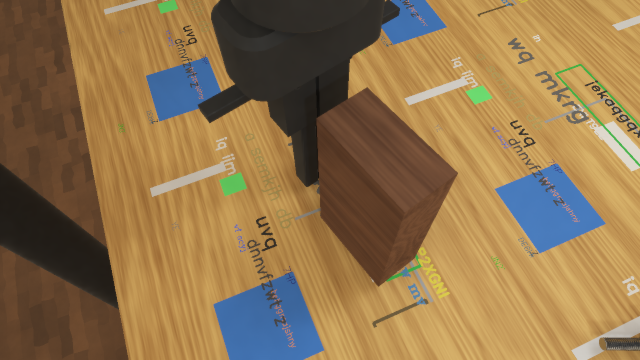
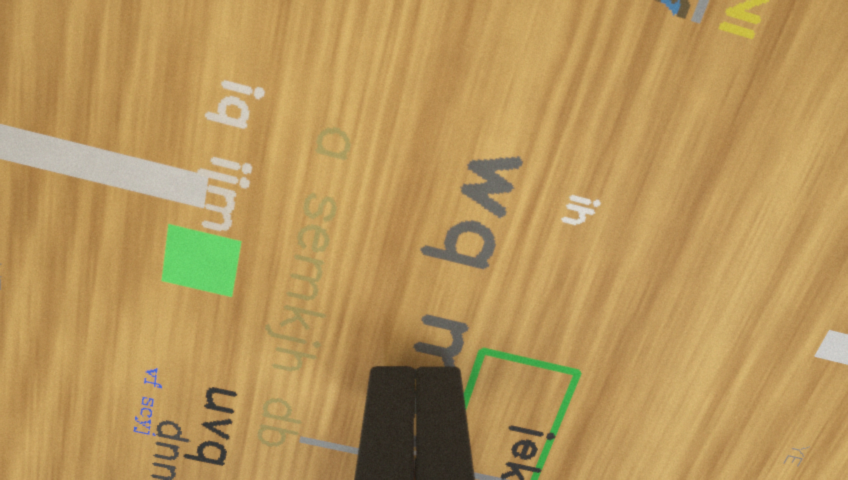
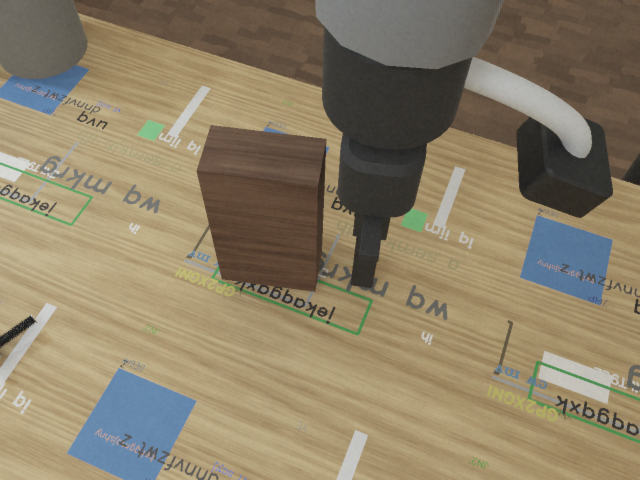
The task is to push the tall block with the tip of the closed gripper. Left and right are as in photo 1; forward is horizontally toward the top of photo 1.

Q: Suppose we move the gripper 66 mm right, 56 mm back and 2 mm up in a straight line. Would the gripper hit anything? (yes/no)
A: yes
